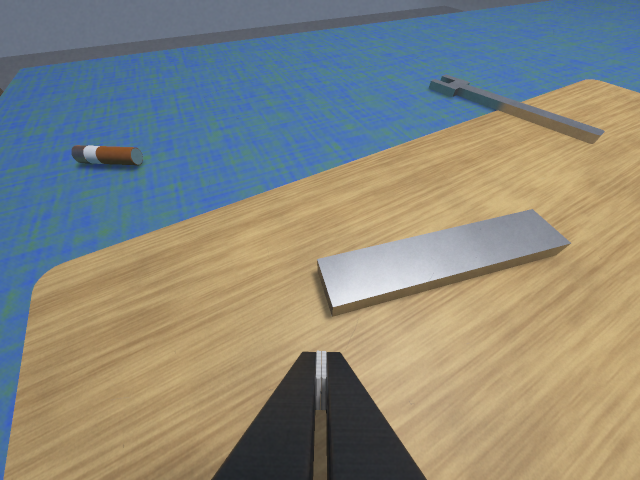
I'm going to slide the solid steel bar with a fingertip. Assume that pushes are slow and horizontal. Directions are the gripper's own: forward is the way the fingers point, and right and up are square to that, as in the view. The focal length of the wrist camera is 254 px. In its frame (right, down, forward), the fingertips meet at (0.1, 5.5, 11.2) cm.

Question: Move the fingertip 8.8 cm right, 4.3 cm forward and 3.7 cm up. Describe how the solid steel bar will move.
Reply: It slides along with almost no turn.
